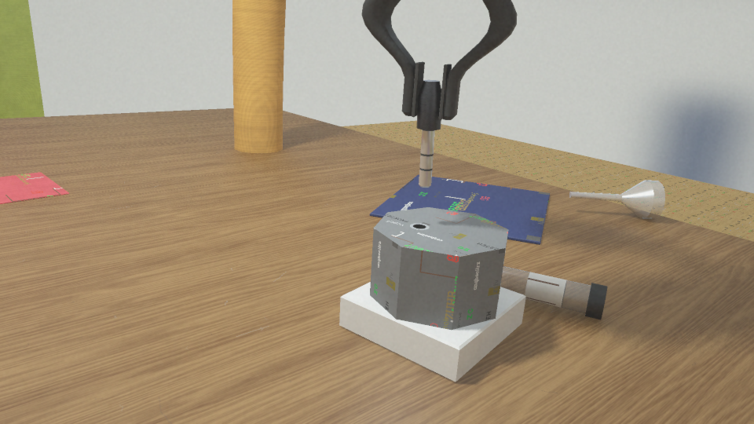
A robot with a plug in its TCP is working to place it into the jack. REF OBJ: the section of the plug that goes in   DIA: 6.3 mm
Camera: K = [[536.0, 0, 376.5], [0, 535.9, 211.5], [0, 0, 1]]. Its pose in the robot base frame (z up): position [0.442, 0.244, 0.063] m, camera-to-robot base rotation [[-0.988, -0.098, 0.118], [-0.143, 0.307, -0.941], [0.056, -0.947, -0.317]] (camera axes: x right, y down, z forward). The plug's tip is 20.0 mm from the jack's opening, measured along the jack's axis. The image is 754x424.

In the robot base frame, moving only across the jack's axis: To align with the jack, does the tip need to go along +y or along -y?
+y
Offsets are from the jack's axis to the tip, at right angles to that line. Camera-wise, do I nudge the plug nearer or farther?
nearer
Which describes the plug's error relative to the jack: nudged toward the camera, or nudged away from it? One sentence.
It's nudged away from the camera.
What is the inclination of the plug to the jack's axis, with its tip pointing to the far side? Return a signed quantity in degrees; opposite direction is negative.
+2
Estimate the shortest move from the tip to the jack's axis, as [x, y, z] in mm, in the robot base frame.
[0.7, 5.2, 0.0]
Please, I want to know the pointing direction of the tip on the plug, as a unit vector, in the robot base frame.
[-0.02, -0.03, -1.00]
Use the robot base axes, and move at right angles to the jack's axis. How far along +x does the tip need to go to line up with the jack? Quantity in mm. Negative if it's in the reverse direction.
+1
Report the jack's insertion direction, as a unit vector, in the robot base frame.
[0.00, 0.00, -1.00]
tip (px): (424, 186)
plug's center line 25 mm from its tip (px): (427, 138)
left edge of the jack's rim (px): (412, 226)
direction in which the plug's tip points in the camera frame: [-0.03, 0.94, 0.35]
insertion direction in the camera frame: [-0.06, 0.95, 0.32]
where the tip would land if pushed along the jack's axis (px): (421, 223)
